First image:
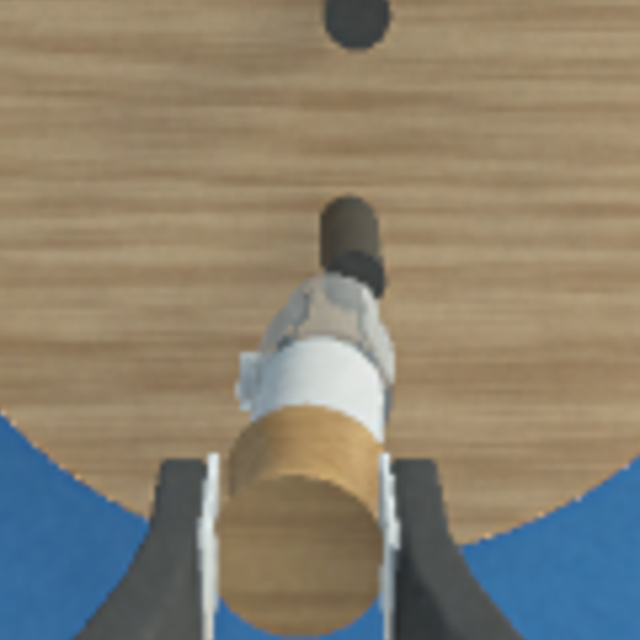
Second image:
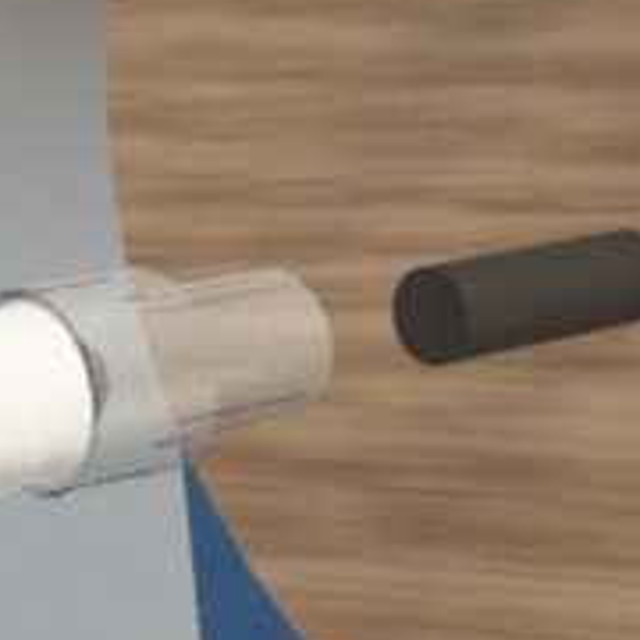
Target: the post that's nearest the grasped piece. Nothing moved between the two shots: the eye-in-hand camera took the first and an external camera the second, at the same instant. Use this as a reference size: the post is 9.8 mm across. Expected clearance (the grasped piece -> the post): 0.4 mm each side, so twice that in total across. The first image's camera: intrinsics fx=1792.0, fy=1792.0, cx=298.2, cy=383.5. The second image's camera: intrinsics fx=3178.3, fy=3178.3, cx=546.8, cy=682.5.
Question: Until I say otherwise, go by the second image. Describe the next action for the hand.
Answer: Tilt the grasped piece's back end 4 degrees to the near side, pivoting on its leading end. Shift the grasped piece 3.7 mm to the near side. Then slide it straight on.
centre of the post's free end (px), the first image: (354, 281)
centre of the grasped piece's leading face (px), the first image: (331, 318)
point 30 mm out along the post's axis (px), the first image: (360, 349)
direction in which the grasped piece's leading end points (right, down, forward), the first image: [0.07, -0.37, 0.93]
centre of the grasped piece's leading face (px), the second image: (283, 342)
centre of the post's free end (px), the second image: (429, 316)
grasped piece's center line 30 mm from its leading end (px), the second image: (29, 394)
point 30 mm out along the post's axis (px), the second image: (210, 361)
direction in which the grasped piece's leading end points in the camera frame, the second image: [0.68, -0.23, 0.70]
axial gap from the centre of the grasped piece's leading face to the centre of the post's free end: 16.6 mm
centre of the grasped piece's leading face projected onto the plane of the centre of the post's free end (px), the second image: (401, 318)
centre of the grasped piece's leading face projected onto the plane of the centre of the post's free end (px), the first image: (329, 283)
